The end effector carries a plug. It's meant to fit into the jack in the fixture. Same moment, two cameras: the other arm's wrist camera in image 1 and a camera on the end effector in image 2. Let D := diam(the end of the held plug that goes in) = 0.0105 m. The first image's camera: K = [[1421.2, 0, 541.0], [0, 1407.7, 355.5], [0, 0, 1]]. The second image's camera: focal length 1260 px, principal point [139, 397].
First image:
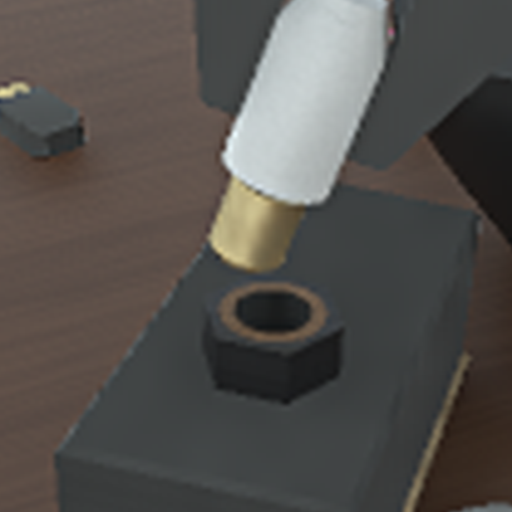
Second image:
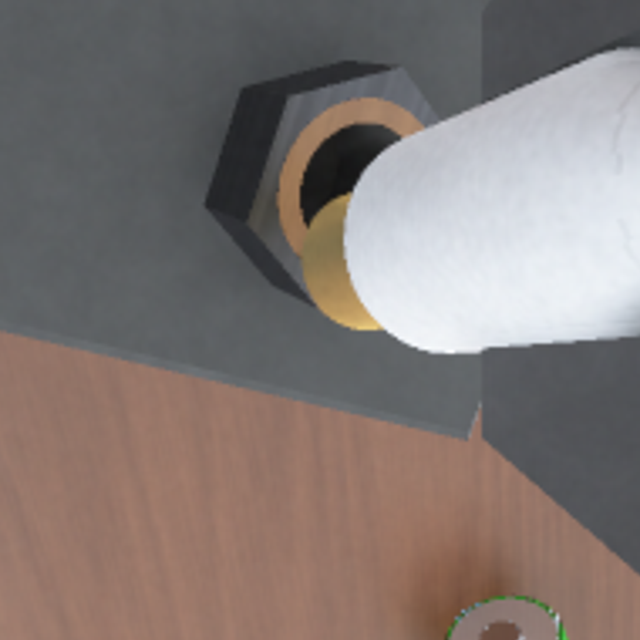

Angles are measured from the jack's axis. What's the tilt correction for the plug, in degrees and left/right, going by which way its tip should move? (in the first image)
18° right
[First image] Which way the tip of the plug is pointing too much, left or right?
It points too much to the left.
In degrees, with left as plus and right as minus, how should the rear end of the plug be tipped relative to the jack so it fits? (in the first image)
+18°
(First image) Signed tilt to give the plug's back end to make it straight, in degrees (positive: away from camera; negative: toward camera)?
-4°
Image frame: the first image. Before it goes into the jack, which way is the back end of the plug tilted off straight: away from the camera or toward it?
The back end is tilted 4° away from the camera.
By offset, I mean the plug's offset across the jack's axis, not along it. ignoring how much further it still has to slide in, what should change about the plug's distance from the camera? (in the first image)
make it closer
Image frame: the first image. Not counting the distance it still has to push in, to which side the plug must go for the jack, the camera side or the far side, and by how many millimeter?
To the camera side, 3.5 mm.
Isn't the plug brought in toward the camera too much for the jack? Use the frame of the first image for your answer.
No
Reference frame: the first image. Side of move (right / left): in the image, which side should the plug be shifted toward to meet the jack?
Right
